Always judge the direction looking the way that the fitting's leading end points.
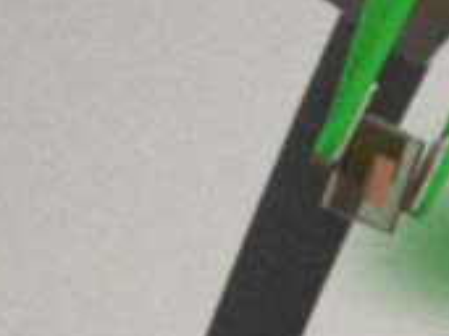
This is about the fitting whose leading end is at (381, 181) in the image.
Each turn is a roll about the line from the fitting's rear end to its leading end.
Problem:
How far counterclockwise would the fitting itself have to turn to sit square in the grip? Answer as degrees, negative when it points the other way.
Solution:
11
